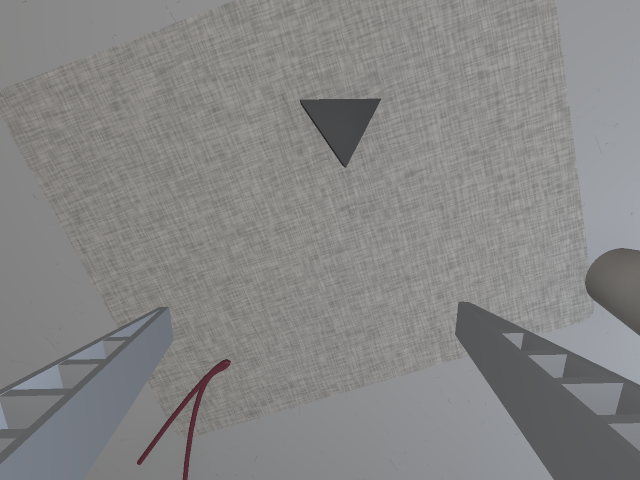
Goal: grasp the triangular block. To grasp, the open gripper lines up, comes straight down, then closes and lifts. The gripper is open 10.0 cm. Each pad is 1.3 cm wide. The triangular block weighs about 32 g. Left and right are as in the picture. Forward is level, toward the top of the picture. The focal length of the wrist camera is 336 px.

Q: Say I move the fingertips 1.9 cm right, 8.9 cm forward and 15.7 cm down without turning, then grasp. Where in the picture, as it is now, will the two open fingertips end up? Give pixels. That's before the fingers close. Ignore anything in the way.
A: (271, 106) and (407, 105)

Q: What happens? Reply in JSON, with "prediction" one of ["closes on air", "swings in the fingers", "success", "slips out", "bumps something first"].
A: {"prediction": "success"}

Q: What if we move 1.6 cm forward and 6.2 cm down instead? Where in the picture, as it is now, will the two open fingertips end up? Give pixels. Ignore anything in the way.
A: (216, 235) and (410, 233)

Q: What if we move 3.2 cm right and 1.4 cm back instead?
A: (266, 357) and (539, 351)
